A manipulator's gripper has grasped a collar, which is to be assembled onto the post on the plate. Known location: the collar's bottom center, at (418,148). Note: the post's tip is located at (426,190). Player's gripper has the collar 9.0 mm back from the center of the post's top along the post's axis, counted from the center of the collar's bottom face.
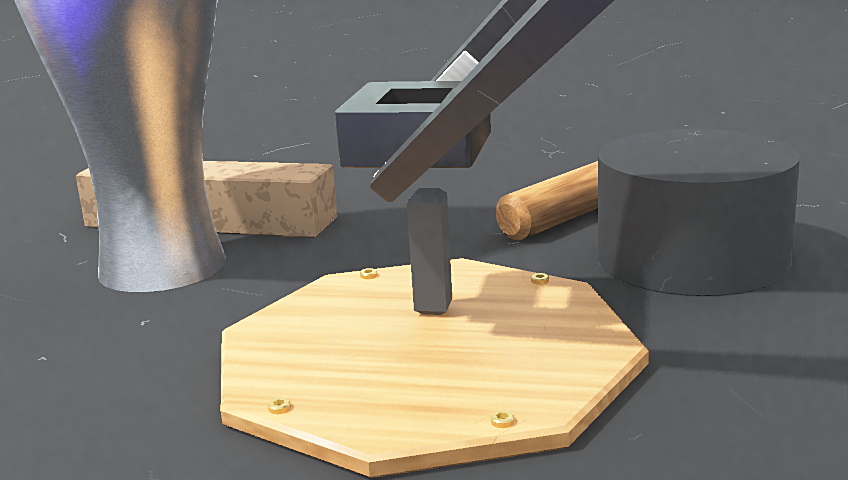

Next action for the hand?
It's lined up and straight, so guide it straight on.

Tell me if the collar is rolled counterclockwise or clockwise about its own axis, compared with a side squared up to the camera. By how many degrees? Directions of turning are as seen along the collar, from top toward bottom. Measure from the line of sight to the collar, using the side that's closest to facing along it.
13° clockwise
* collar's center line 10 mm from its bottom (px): (415,101)
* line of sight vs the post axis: 72°
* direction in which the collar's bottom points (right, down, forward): [0.06, 0.93, 0.36]
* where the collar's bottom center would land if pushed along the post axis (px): (421,190)
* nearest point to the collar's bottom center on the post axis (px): (424,149)
